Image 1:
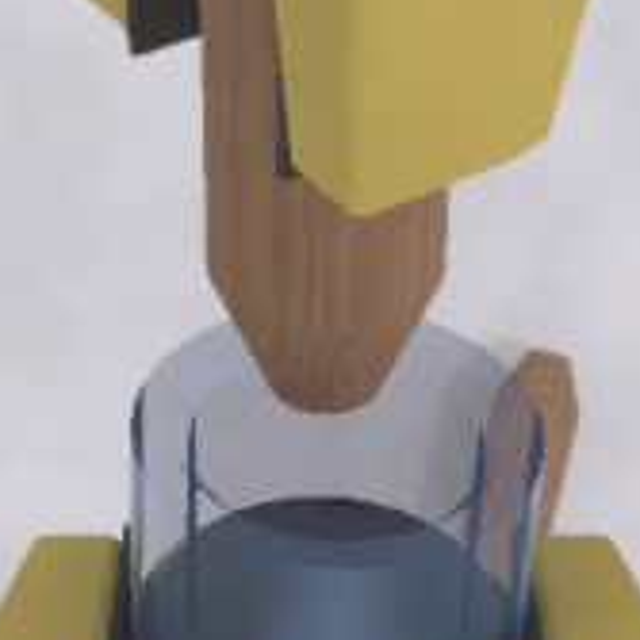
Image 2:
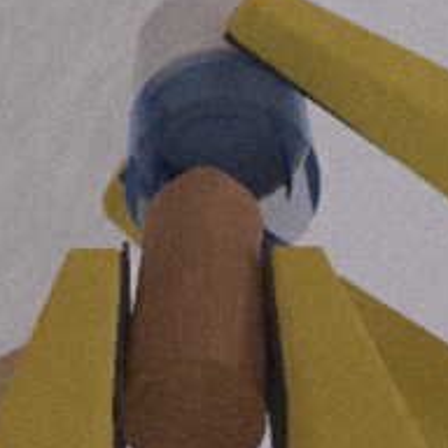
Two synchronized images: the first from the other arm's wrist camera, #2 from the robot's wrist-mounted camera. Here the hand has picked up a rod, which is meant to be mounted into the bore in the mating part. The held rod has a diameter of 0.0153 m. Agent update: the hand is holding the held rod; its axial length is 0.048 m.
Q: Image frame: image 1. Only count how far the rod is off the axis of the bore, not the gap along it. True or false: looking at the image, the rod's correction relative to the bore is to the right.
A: True
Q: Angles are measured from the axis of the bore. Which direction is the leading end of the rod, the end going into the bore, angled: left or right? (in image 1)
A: right
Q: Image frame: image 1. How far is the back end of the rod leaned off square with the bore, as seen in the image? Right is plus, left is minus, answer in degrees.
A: -2°
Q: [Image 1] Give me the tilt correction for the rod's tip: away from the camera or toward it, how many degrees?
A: Away from the camera, 2°
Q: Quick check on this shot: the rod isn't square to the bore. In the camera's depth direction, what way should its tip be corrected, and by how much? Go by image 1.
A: Away from the camera, 2°
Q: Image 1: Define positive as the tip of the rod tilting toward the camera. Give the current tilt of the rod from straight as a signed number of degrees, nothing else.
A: 2
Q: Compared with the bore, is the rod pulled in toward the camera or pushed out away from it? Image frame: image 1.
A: Pushed out
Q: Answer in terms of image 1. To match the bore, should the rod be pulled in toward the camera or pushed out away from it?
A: Pulled in
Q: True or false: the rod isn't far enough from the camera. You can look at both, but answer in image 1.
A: False
